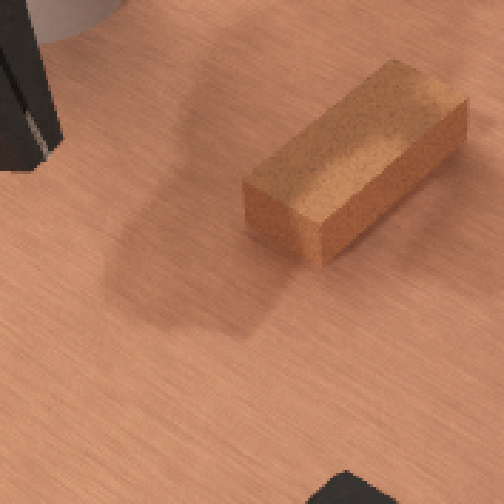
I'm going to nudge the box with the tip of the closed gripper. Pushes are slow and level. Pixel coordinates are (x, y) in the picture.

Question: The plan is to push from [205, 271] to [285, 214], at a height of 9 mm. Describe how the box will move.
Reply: It slides along with almost no turn.
